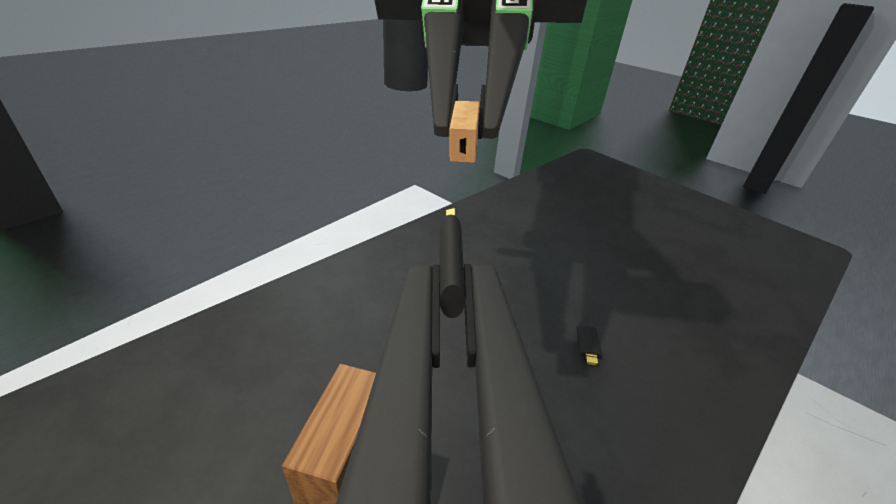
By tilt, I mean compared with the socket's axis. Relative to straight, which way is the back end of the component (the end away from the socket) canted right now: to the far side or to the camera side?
Far side
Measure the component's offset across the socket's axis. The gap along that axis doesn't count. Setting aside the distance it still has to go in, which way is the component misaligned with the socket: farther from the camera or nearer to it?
Nearer
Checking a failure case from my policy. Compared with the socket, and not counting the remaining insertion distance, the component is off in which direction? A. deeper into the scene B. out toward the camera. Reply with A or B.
B
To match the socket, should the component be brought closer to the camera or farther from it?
Farther
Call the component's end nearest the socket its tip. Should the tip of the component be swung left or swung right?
It should be swung right.
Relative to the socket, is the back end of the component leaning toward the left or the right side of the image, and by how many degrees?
Toward the right side, 7 degrees
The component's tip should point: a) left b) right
b
